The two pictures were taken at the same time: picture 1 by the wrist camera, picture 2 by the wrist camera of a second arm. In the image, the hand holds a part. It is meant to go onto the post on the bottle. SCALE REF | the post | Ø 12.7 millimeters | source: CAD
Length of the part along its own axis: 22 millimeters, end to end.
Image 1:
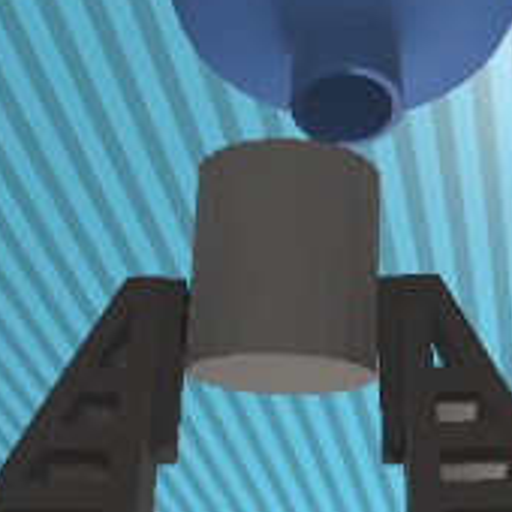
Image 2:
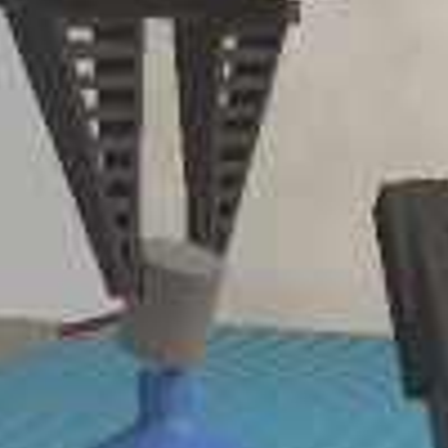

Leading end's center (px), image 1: x=289, y=175
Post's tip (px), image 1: x=346, y=108
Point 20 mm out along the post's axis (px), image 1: x=347, y=245
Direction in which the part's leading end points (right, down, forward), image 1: [0.01, -0.97, 0.23]
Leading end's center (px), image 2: x=158, y=347
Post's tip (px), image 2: x=164, y=370
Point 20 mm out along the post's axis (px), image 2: x=162, y=284
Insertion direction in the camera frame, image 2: [0.03, 0.99, 0.12]
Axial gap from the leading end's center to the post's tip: 6.7 mm
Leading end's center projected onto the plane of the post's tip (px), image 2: x=159, y=376
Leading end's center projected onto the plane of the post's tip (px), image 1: x=291, y=134
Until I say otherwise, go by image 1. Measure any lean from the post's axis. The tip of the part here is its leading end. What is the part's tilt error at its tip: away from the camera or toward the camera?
The tip is off by 21° toward the camera.
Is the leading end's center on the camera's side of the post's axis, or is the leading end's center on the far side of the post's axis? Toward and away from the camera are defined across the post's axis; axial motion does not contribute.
Far side
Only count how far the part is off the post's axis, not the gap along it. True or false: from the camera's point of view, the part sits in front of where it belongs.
False
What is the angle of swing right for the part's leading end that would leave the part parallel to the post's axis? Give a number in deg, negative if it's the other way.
-1
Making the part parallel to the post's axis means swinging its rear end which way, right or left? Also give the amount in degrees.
1° right
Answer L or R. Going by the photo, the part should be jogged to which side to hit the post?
R
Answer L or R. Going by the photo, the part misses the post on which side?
L
